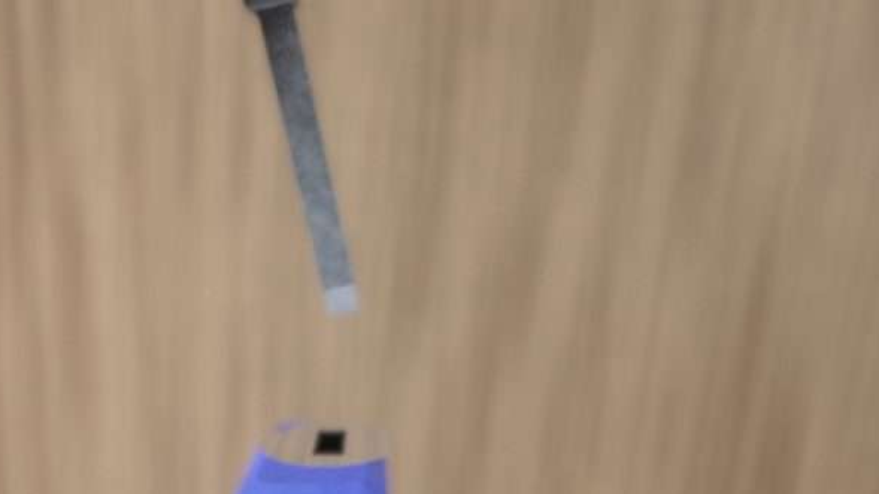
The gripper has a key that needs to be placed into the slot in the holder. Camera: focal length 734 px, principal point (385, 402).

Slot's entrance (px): (330, 442)
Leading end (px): (344, 309)
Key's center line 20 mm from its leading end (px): (285, 53)
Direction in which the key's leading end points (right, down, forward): [0.19, 0.88, 0.44]
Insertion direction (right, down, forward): [0.00, 0.96, 0.27]
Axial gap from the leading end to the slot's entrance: 12.7 mm
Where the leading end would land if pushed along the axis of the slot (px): (347, 450)
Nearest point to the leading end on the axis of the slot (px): (326, 305)
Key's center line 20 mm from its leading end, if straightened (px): (339, 52)

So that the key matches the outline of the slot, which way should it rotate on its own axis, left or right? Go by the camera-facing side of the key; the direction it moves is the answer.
Left

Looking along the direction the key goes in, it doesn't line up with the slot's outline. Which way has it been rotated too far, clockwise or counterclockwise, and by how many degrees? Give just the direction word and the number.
counterclockwise 4

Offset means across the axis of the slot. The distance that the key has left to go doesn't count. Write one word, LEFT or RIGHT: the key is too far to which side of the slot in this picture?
RIGHT

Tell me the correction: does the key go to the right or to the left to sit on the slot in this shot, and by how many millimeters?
To the left, 1.5 millimeters

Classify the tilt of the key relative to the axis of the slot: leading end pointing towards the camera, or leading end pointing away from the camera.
Away

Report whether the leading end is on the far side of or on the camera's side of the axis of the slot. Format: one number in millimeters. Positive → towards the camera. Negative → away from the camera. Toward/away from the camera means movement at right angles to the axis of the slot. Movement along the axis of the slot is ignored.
2.3

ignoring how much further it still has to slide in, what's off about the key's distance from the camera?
it's too close
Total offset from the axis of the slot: 2.7 mm
